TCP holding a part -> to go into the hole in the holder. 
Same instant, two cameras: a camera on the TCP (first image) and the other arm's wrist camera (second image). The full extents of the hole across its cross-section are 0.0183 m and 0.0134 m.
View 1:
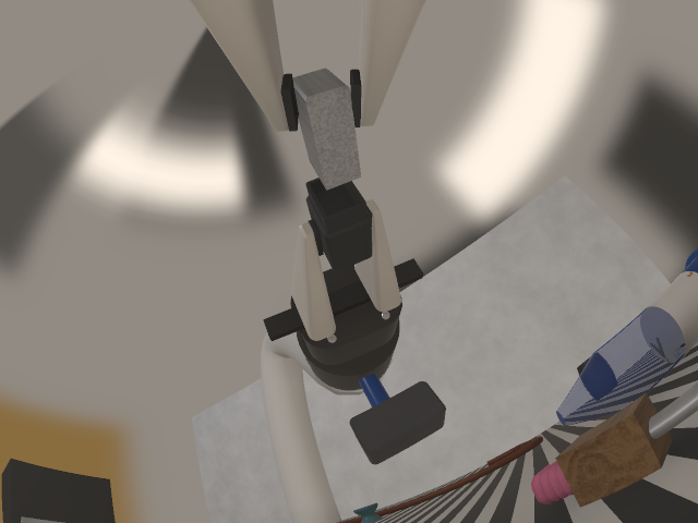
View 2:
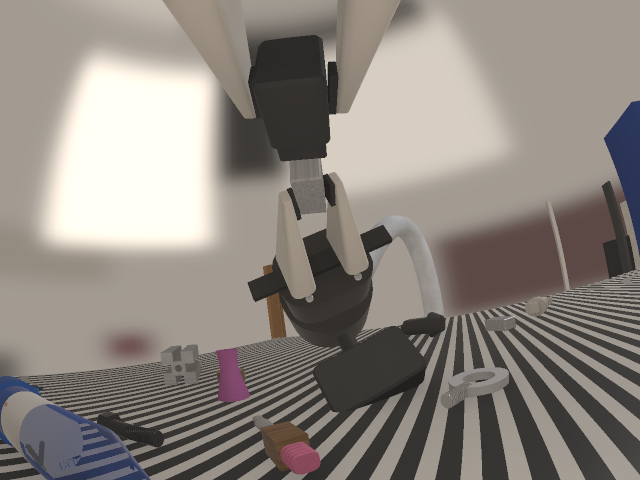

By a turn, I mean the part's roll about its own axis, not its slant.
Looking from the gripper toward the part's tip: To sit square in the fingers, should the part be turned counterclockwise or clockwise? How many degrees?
Clockwise, 20.6 degrees
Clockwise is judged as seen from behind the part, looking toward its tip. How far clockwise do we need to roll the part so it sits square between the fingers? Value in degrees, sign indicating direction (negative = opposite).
+20.6
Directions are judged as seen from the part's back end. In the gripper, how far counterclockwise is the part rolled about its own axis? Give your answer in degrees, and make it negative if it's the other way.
+20.6
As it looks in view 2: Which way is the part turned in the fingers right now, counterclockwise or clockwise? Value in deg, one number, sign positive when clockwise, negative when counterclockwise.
+20.6
